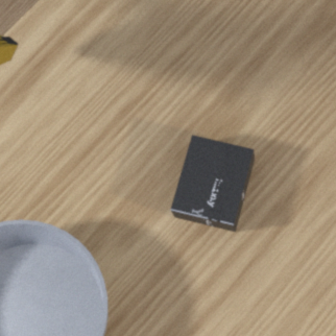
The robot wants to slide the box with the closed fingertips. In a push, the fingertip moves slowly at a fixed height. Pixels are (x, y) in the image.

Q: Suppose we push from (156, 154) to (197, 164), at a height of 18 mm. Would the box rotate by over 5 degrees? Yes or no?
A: Yes
